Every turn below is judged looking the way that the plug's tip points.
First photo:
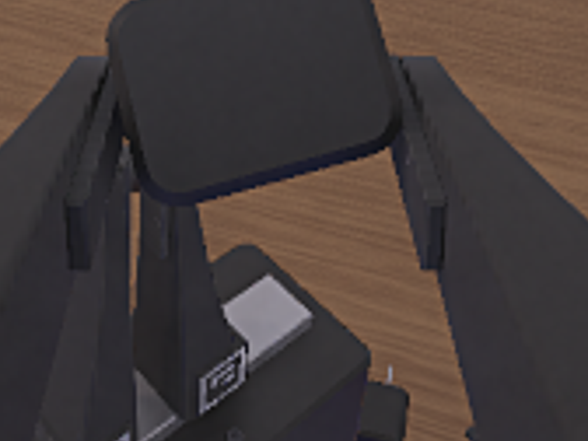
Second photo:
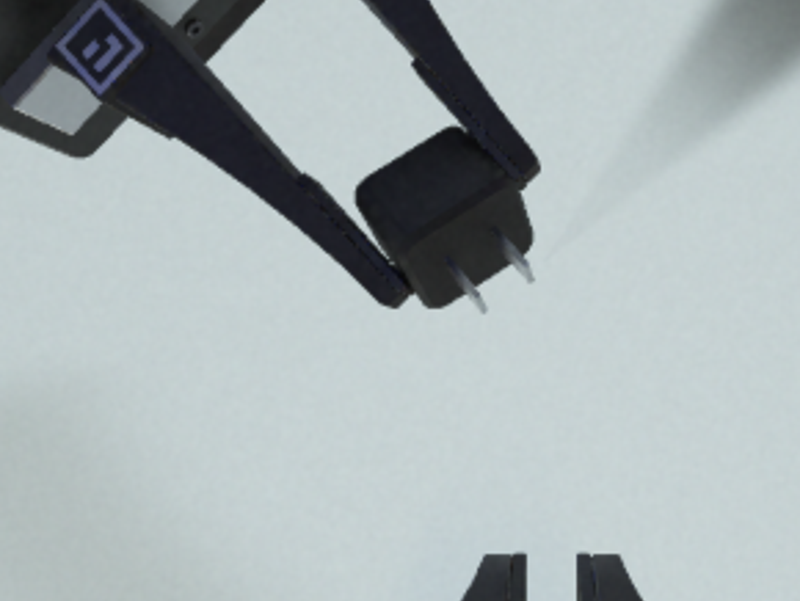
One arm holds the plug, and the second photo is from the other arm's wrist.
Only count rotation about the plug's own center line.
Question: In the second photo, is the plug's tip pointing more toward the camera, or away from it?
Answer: toward
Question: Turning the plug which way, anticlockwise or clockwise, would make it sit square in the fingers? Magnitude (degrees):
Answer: clockwise, 15°
